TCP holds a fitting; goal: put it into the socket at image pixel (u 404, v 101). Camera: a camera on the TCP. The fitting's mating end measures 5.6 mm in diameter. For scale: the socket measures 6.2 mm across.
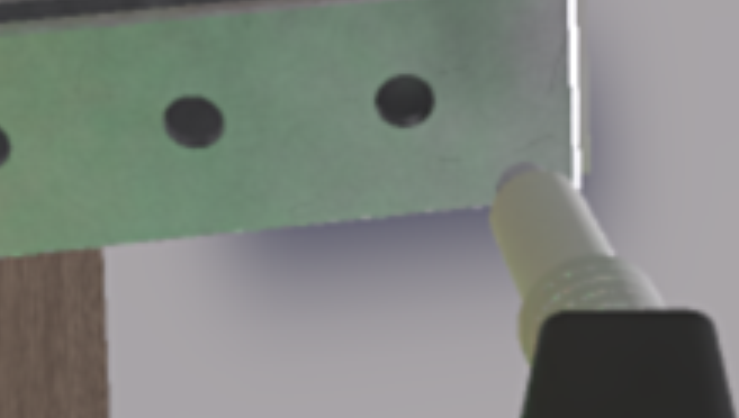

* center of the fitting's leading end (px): (523, 186)
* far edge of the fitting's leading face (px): (527, 211)
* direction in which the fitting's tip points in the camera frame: [-0.21, -0.56, 0.80]
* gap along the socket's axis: 11.0 mm
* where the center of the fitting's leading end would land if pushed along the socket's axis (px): (510, 129)

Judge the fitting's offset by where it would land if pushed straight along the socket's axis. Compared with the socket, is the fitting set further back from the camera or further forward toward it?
Further back

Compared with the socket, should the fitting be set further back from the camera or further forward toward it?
Further forward

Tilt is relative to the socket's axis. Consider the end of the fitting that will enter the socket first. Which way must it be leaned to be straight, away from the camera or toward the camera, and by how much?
Toward the camera, 8°

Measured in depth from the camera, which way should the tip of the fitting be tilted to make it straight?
Toward the camera

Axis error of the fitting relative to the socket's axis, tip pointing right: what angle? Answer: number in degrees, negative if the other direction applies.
-6

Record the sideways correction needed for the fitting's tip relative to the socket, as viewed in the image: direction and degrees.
Right, 6°
